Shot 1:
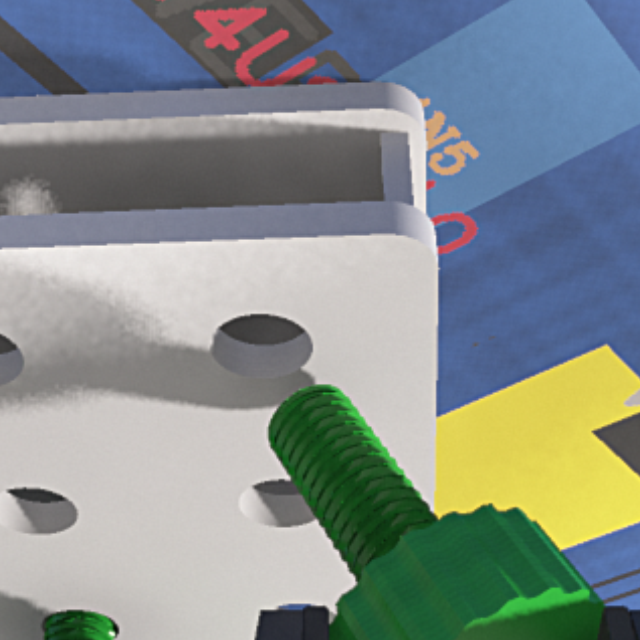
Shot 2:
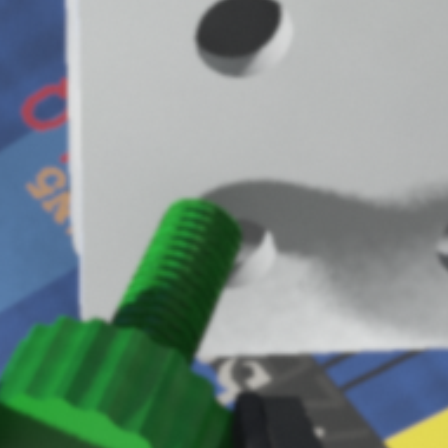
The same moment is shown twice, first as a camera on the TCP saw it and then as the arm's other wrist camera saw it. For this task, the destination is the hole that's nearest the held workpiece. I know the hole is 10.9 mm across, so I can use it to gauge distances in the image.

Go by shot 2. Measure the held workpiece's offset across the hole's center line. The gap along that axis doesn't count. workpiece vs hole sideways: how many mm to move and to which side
2 mm, right
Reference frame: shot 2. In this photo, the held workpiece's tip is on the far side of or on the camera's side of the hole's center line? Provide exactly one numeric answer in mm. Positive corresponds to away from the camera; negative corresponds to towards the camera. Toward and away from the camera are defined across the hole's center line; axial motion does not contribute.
-8
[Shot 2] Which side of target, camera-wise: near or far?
Near.
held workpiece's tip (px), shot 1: [306, 418]
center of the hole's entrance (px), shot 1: [261, 347]
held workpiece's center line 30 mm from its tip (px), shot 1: [455, 632]
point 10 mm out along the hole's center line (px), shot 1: [258, 426]
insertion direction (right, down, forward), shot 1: [0.00, -0.69, 0.73]
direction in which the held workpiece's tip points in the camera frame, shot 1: [-0.45, -0.49, 0.74]
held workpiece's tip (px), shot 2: [203, 227]
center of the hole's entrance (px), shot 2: [231, 254]
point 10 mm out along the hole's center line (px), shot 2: [248, 309]
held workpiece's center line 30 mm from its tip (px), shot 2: [111, 429]
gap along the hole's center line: 4 mm
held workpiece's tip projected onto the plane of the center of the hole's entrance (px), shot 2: [198, 207]
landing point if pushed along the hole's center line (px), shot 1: [306, 387]
